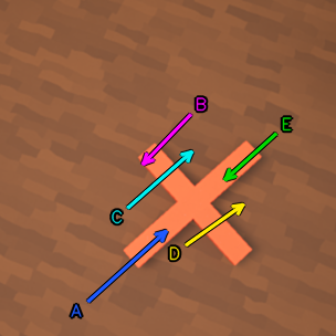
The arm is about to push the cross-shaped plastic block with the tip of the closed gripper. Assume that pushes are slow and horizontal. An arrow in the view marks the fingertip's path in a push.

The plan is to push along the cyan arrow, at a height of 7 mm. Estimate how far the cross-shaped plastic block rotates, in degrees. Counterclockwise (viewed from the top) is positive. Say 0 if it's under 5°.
-32
